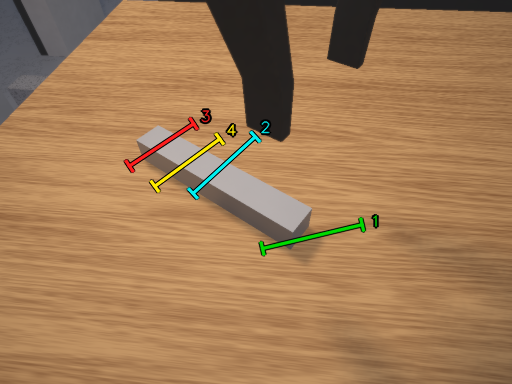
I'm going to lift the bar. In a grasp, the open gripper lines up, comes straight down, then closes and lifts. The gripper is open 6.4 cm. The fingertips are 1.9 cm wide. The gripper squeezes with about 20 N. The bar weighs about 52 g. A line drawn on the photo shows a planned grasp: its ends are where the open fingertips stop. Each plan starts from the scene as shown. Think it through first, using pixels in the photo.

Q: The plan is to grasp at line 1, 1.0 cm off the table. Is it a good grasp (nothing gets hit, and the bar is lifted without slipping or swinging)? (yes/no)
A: Open fingertips: (262, 248) and (362, 224)
Way in: clear.
The fingers overlap it by 0.9 cm from their tips.
They only catch its edge, so the first finger pushes it aside.
Answer: no

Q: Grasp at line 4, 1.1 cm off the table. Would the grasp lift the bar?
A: Open fingertips: (154, 186) and (219, 138)
Way in: clear.
The fingers overlap it by 0.9 cm from their tips.
Width at the pads: 2.1 cm
Once gripped, the pads press on it head-on.
Weight: about 52 g
Center of mass: (217, 180), 2.8 cm horizontally from the middle of where it's gripped
The pads can hold that.
Answer: Yes.

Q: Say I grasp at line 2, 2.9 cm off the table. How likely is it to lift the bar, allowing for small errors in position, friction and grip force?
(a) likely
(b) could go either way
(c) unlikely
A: Open fingertips: (193, 193) and (255, 136)
Way in: clear.
Between the pads: nothing. They close 0.9 cm short of it.
Answer: c
